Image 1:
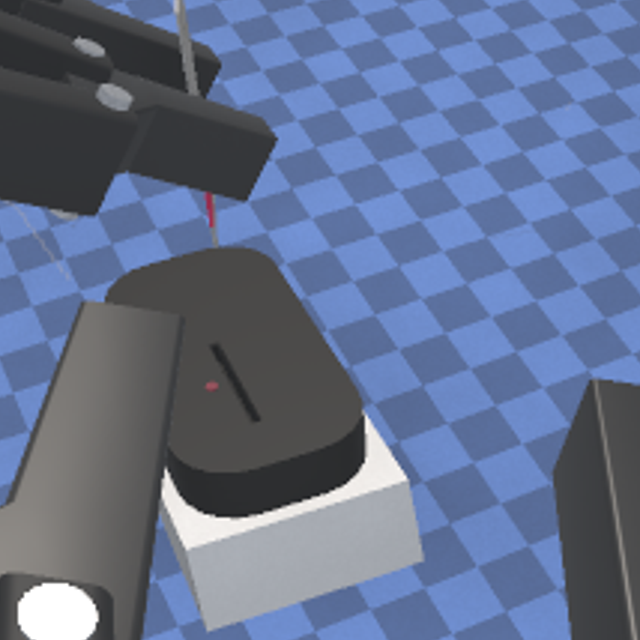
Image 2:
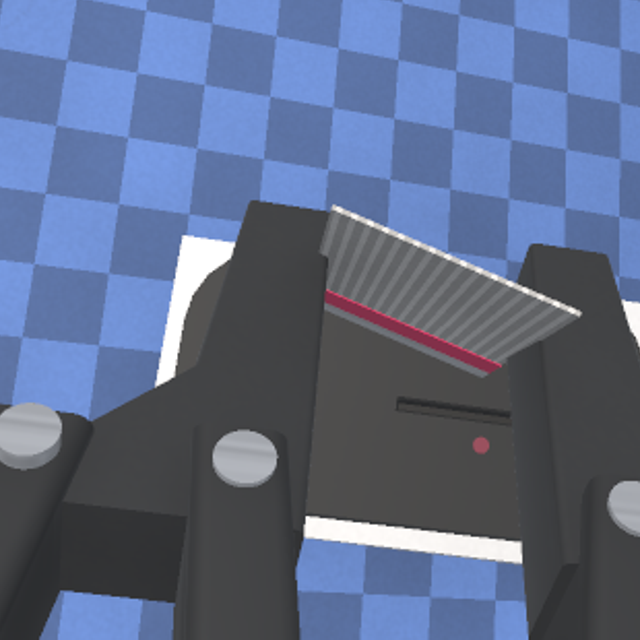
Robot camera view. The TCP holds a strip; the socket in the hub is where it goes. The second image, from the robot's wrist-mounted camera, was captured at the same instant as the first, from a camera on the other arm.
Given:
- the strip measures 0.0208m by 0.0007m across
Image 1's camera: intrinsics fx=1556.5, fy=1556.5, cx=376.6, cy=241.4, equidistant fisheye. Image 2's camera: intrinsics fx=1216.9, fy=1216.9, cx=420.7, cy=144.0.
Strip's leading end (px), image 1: (214, 213)
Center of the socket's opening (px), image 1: (234, 381)
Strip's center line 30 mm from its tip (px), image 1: (185, 43)
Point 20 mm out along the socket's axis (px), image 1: (219, 278)
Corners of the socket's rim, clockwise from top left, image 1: (210, 345), (217, 343), (259, 419), (252, 422)
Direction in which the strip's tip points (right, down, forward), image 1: [0.09, 0.83, 0.54]
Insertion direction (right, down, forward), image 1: [0.05, 0.83, 0.56]
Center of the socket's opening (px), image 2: (483, 415)
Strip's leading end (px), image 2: (394, 336)
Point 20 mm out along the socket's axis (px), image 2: (522, 394)
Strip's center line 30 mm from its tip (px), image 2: (437, 284)
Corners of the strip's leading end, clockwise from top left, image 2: (309, 296), (482, 371), (480, 377), (306, 302)
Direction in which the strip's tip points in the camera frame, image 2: [-0.14, 0.30, 0.94]
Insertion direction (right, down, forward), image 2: [-0.17, 0.32, 0.93]
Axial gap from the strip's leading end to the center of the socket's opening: 21.9 mm
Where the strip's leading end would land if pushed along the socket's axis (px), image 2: (368, 366)
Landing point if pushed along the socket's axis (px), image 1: (228, 323)

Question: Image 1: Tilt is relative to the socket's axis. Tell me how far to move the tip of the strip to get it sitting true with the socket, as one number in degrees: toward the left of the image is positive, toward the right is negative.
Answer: 2°

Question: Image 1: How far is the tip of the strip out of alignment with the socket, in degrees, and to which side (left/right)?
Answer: 2 degrees, right

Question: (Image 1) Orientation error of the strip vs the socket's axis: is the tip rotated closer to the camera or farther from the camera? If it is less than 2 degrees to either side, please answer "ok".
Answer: ok

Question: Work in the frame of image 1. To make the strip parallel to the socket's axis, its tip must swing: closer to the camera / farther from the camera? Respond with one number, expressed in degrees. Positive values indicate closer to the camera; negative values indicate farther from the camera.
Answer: -1

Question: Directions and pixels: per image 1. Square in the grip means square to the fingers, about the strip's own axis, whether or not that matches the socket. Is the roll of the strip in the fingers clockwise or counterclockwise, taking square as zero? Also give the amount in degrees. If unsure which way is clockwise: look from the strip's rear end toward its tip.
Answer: Clockwise, 16 degrees

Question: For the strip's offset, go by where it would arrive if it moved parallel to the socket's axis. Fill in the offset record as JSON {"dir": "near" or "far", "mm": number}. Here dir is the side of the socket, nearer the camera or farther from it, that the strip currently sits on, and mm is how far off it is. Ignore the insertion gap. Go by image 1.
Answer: {"dir": "far", "mm": 15.5}

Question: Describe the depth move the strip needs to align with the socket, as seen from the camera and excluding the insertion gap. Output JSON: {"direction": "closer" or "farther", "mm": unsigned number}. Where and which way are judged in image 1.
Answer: {"direction": "closer", "mm": 15.5}

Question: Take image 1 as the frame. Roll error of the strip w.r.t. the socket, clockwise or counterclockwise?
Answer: Clockwise

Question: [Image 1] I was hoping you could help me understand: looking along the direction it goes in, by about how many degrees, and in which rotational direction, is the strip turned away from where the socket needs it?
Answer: 16° clockwise

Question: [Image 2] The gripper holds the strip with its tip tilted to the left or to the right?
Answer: The tip is tilted to the right.

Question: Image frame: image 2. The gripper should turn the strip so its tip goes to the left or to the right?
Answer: So the tip goes to the left.
